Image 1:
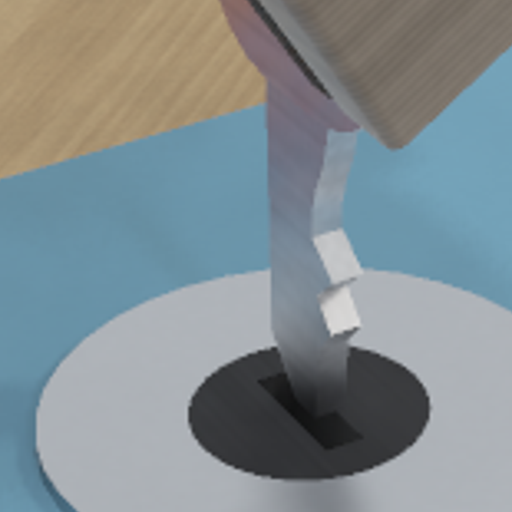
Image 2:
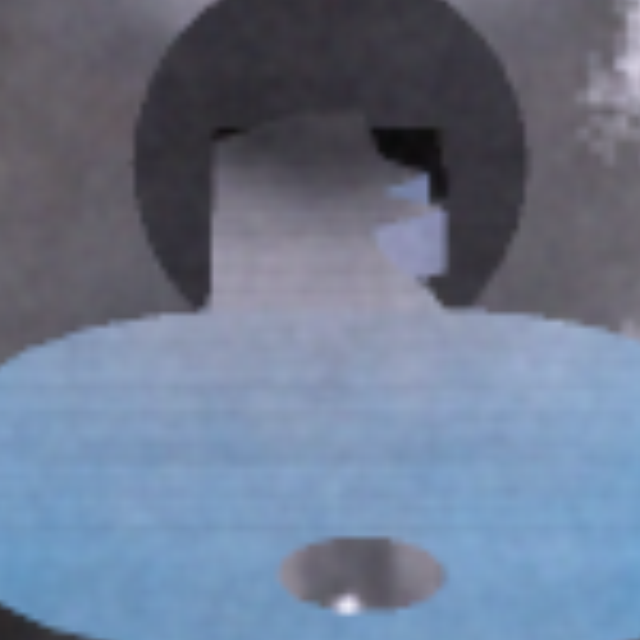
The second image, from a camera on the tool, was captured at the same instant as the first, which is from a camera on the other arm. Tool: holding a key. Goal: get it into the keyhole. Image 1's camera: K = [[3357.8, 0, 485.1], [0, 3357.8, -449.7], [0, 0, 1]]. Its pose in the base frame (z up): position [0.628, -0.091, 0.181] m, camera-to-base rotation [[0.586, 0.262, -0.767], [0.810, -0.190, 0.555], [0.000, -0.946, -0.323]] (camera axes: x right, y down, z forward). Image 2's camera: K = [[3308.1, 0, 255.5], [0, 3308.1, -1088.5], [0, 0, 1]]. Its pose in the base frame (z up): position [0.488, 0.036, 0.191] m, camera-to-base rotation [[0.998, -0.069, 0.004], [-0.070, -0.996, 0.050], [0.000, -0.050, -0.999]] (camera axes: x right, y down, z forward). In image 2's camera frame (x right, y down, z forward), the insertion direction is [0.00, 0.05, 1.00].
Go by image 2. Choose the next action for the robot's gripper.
Shift the key 1 mm farther from the camera. Then slide it straight in.
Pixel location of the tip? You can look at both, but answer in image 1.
[320, 403]
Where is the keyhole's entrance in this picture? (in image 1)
[309, 409]
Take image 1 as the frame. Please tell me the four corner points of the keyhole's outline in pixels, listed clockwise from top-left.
[256, 381], [292, 369], [363, 438], [326, 451]
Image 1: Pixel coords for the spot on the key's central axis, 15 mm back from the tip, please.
[315, 169]
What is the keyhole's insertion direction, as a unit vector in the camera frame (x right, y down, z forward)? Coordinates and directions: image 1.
[0.00, 0.95, 0.32]
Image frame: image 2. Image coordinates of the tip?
[328, 141]
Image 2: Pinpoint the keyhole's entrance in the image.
[330, 162]
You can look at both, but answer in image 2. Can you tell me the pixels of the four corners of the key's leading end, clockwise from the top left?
[294, 113], [361, 113], [362, 170], [294, 170]
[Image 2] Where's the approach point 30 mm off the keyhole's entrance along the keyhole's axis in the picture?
[356, 541]
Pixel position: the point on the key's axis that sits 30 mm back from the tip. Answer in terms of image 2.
[353, 514]
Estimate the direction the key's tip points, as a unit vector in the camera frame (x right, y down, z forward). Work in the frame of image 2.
[0.00, 0.05, 1.00]
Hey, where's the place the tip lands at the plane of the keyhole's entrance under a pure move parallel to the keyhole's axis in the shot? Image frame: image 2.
[328, 140]
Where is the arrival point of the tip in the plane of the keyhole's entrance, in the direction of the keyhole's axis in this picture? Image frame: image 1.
[320, 405]
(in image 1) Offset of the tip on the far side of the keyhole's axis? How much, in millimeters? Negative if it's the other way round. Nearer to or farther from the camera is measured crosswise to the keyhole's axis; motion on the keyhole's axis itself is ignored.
0
